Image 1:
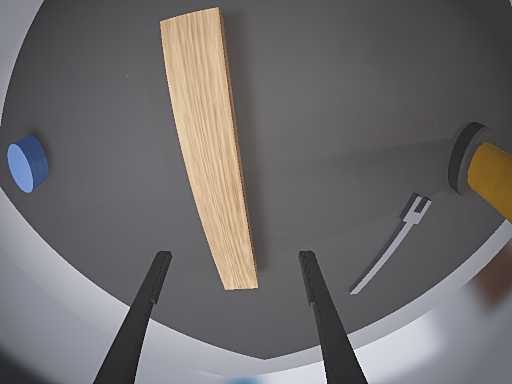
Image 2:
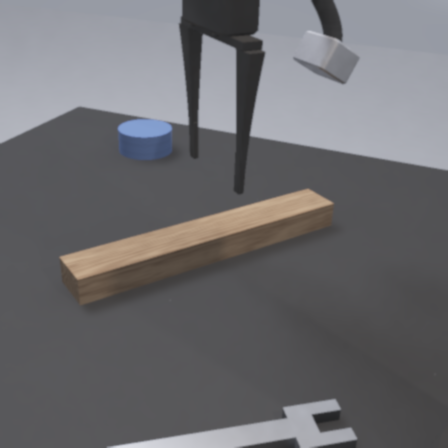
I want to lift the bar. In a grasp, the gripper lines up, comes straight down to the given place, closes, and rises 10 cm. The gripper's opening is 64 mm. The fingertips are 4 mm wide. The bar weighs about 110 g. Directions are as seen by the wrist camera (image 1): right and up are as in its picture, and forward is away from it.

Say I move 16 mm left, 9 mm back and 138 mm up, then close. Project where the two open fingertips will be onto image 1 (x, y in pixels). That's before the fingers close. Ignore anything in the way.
(161, 20) and (265, 9)

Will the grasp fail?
Yes.

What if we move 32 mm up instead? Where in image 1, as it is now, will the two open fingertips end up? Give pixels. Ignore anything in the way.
(169, 191) and (299, 189)

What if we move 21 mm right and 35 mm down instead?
(214, 315) and (330, 309)
